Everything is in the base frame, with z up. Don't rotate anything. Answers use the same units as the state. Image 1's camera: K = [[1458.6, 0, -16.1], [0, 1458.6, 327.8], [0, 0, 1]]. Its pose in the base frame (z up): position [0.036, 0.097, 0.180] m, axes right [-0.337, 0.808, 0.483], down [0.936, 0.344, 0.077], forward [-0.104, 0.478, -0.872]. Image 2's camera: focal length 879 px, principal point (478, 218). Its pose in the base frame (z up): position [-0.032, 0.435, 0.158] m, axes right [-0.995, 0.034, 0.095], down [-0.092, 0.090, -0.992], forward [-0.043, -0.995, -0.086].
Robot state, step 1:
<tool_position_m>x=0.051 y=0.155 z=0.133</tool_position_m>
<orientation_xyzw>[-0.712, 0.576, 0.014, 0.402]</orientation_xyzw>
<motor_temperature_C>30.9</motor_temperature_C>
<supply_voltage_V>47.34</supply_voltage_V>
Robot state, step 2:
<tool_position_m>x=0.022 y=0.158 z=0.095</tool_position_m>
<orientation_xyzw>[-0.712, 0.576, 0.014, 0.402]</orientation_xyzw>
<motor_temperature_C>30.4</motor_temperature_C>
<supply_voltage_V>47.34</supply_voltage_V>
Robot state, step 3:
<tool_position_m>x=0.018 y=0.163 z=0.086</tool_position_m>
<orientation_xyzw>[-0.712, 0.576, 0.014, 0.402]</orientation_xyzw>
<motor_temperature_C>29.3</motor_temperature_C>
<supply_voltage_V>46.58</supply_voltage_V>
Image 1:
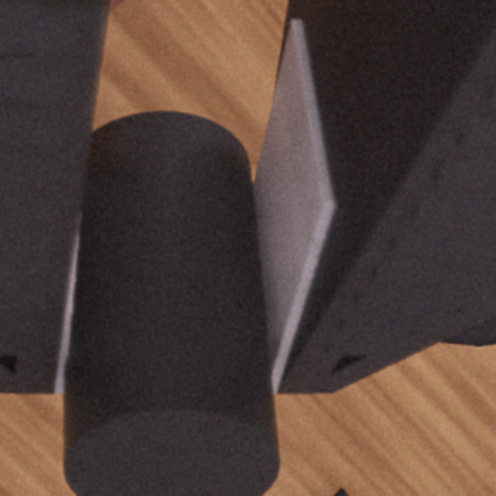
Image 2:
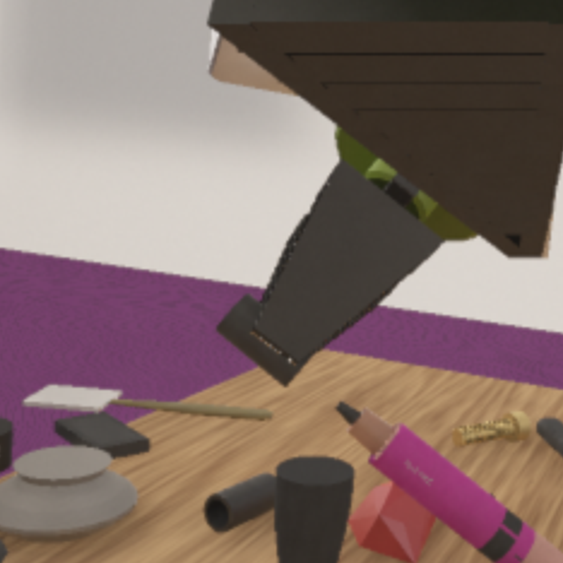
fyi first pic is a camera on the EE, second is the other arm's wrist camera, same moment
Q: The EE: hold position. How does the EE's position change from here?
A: x=0.000 y=0.000 z=0.000

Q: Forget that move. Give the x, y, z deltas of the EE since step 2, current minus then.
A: x=-0.004 y=0.005 z=-0.009

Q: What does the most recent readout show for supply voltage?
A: 46.58 V
